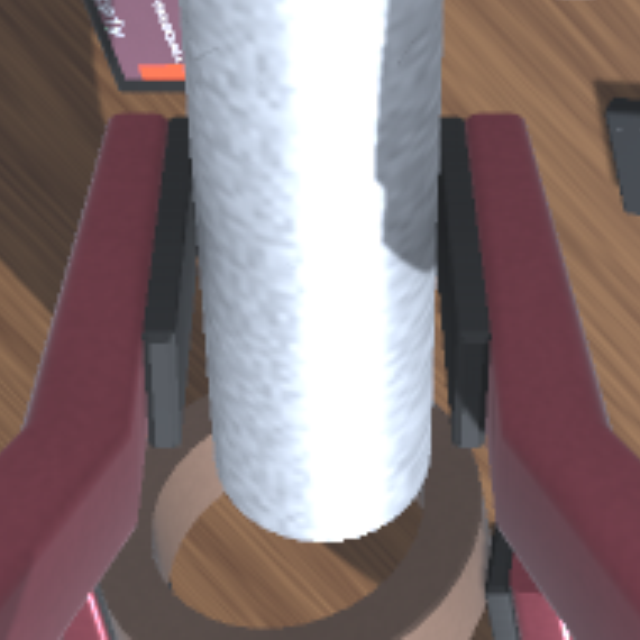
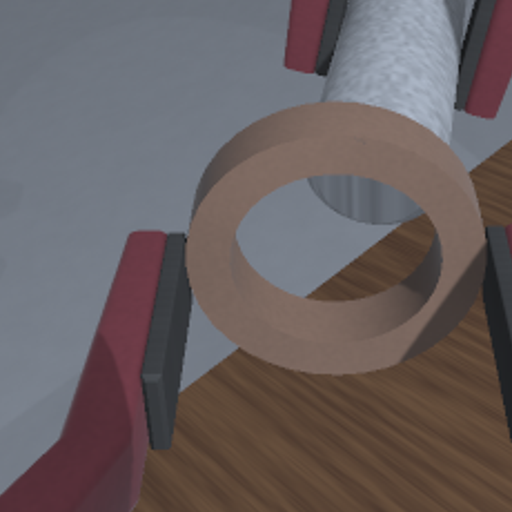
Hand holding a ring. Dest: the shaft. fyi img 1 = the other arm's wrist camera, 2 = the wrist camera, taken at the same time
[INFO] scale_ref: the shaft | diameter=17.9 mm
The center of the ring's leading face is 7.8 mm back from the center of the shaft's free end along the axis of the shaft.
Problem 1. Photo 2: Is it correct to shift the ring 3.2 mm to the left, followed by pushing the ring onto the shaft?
No. That move goes the wrong way. Tilt the ring's back end 9° to the left and 6° further from the camera, pivoting on its leading end. Move the ring 3.2 mm to the right. Then slide it straight on.

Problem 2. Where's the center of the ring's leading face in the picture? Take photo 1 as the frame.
(286, 507)

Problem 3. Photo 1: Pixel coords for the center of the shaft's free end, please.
(322, 461)

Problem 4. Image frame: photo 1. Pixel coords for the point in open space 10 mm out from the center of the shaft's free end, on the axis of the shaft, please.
(324, 535)

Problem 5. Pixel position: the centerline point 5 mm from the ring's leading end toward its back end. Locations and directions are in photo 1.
(297, 548)

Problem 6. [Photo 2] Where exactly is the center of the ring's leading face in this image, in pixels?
(335, 223)

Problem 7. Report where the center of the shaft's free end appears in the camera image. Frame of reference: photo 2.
(371, 180)

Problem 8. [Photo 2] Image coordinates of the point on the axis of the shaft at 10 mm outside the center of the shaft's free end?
(360, 234)

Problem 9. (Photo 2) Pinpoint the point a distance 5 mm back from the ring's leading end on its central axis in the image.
(335, 249)

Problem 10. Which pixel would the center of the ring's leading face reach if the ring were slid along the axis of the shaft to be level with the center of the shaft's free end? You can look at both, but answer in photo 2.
(344, 181)

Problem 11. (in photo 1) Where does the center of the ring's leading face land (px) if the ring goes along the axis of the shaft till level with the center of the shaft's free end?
(284, 449)
